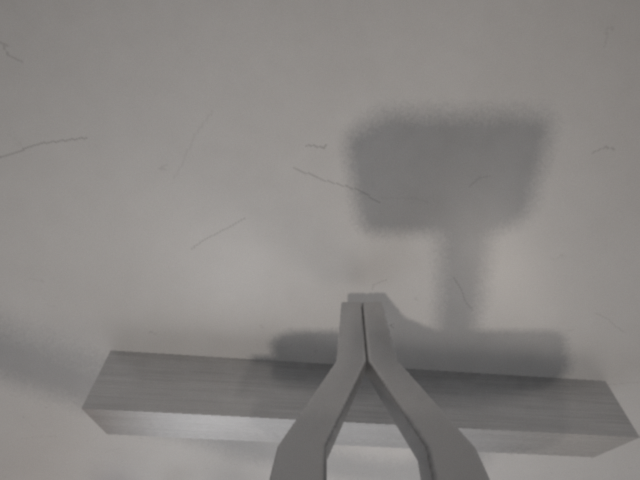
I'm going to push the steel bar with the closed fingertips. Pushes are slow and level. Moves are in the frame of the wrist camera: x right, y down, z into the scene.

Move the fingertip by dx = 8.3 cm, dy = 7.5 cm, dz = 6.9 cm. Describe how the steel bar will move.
It slides, and turns clockwise by about 20° (seen from above).

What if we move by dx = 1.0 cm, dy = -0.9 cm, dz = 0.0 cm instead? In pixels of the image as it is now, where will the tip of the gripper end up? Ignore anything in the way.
(391, 282)

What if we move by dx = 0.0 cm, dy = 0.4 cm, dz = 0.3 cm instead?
(359, 319)
